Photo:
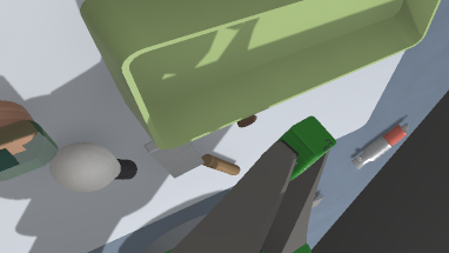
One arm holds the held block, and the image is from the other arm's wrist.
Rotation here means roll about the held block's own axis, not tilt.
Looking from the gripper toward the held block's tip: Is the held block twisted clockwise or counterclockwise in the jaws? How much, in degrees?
8° clockwise

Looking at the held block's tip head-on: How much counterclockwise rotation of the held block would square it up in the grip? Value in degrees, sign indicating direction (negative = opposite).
-8

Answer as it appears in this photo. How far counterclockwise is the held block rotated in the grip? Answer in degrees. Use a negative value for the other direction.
8
